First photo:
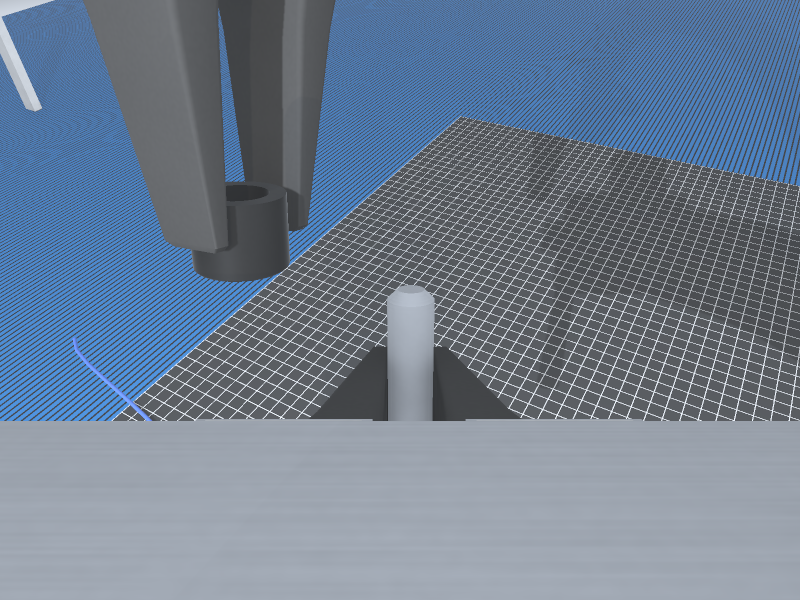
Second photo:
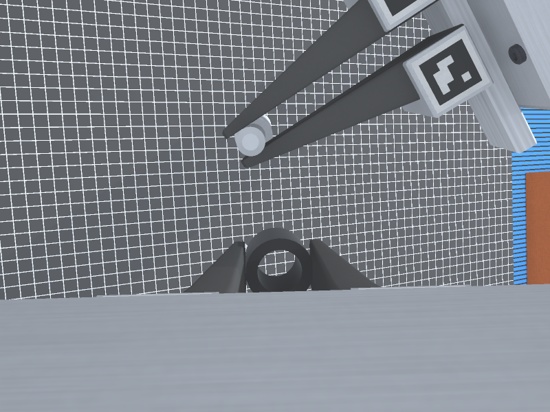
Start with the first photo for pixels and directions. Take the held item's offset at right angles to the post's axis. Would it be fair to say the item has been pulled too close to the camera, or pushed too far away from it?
pushed
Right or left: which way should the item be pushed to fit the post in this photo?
It should be pushed to the right.
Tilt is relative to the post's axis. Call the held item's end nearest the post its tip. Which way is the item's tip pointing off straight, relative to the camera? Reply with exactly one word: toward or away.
away
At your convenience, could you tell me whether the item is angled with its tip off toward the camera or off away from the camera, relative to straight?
Away
